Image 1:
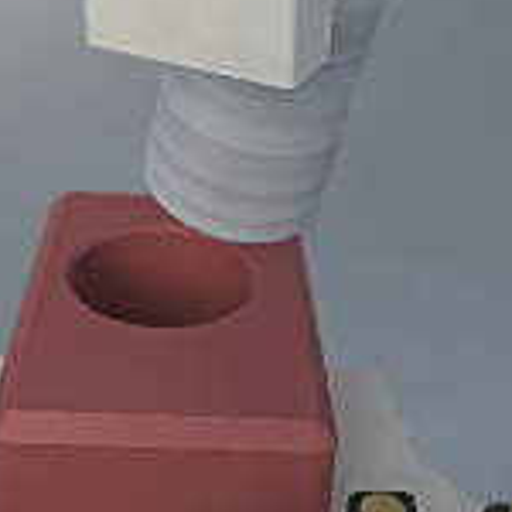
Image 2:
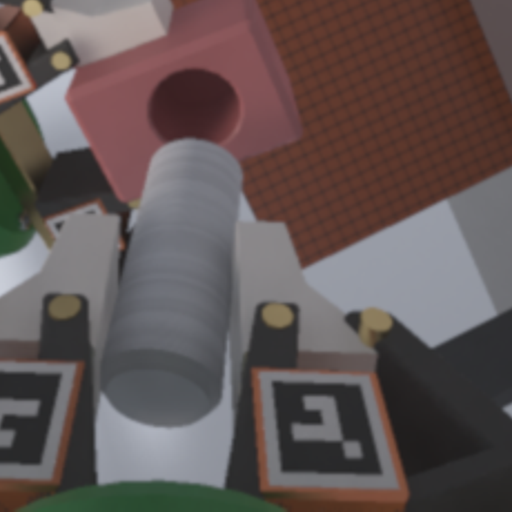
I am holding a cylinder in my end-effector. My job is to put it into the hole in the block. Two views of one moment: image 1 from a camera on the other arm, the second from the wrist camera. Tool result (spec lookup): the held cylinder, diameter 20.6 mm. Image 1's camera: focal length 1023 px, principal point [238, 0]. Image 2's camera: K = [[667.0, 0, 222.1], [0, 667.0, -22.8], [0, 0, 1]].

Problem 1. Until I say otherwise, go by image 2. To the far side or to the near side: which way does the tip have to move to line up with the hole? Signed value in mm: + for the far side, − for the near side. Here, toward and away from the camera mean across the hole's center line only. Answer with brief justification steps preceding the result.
Image 2: tip at [197, 167], hole at [195, 111]
Image 1: tip at [229, 194], hole at [163, 271]
Let g be the gap along the axis, d the offset away from image 2's camera, and s the offset to the right in image 2
s ≈ 0.7 mm
In image 2 it looks 12.3 mm out along the axis: 0.49 g + 0.87 d = 12.3
In image 1 it looks 8.8 mm out along the axis: 0.86 g - 0.22 d + 0.47 s = 8.8
Solving: g = 11.8 mm, d = 7.5 mm
Final answer: -7.5
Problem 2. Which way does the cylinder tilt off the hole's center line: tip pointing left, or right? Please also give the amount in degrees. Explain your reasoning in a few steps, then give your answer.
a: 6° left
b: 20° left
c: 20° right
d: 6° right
Tip at [197, 167]
30 mm back along its center line: [176, 287]
If it were straight, that would be at [194, 263]
The difference has a component of 17.9 px left
At about 5.48 px/mm, that's 17.9 / 5.48 = 3.3 mm
Its back end leans asin(3.3 / 30) = 6° that way, so its tip points right
Final answer: d
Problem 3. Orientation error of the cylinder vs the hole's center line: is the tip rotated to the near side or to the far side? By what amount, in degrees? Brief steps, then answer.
Tip at [197, 167]
30 mm back along its center line: [176, 287]
If it were straight, that would be at [194, 263]
The difference has a component of 28.2 px to the far side
At about 4.47 px/mm, that's 28.2 / 4.47 = 6.3 mm
Its back end leans asin(6.3 / 30) = 12° that way, so its tip points to the near side
Final answer: near side, 12°
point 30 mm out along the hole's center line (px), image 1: [175, 33]
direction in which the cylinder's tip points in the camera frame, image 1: [-0.22, 0.87, 0.44]
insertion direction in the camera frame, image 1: [-0.07, 0.96, 0.28]
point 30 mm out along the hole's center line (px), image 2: [192, 188]
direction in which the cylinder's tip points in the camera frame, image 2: [0.09, -0.49, 0.86]
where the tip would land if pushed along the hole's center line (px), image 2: [197, 139]
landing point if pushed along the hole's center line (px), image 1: [223, 284]
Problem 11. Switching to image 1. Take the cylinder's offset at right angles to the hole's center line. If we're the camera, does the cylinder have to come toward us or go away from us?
away from us
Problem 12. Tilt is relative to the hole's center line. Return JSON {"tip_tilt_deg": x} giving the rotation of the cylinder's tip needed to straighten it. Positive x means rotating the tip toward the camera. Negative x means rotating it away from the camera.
{"tip_tilt_deg": 11}
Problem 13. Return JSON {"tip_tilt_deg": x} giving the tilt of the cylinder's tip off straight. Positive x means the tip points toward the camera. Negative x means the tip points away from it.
{"tip_tilt_deg": -11}
